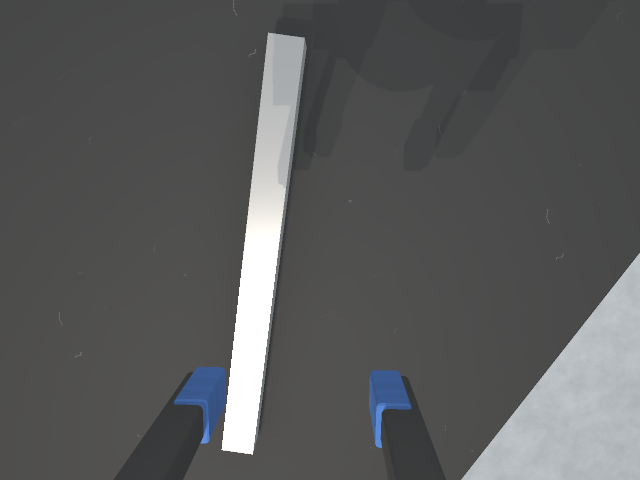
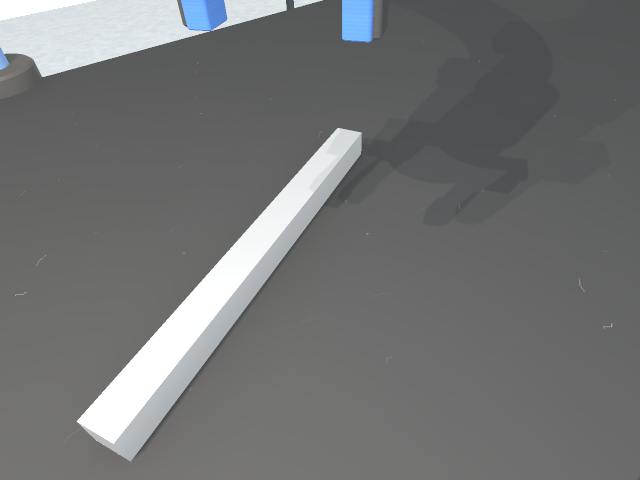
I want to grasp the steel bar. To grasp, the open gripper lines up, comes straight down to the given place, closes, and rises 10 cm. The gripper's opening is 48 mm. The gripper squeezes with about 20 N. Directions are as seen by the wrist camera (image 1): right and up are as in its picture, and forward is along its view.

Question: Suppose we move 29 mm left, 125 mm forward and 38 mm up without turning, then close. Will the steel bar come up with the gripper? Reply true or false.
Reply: true
